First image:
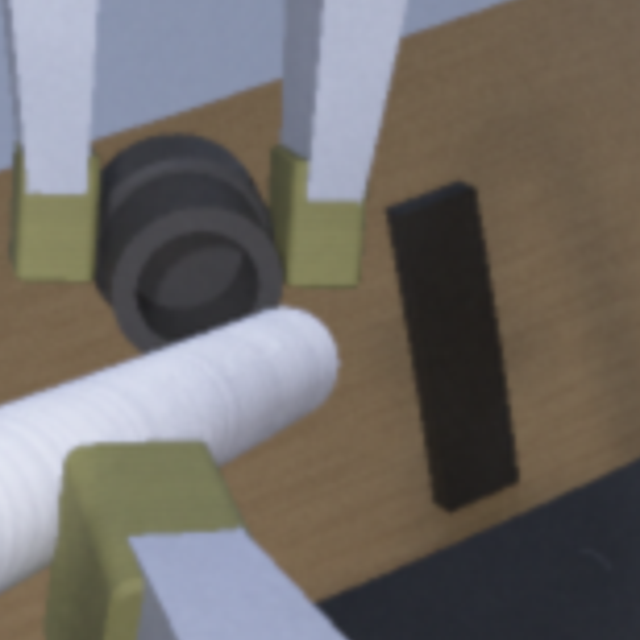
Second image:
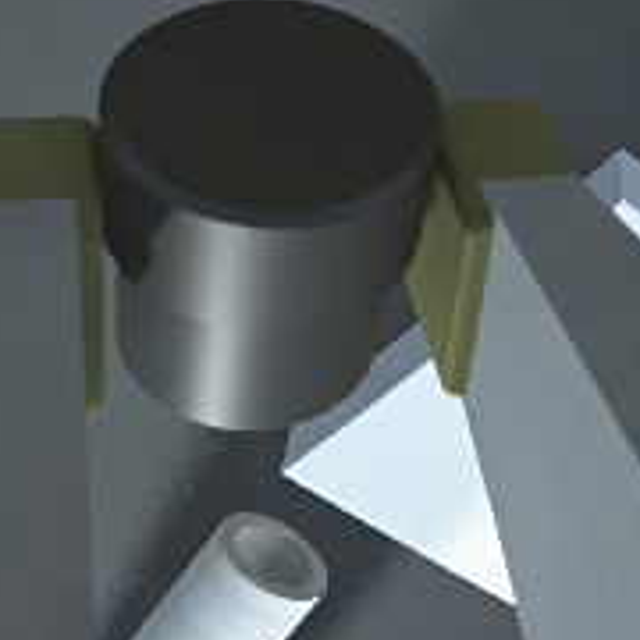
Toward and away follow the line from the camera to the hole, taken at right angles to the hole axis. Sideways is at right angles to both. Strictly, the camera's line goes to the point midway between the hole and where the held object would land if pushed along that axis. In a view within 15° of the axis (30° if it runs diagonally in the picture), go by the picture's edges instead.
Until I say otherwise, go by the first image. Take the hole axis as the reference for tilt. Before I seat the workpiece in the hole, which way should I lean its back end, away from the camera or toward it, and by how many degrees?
Away from the camera, by 27 degrees.

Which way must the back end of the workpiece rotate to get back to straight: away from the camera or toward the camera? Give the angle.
Away from the camera, 27°

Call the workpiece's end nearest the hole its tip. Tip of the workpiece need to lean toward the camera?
Yes

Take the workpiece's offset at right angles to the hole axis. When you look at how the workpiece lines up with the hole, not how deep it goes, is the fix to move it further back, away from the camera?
Yes

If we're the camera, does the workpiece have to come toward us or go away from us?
away from us

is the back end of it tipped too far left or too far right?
left

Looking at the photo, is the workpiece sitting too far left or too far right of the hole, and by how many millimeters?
Too far right, 5.6 mm

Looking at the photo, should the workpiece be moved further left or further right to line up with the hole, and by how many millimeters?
Further left, 5.6 mm

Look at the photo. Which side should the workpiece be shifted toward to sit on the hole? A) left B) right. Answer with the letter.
A
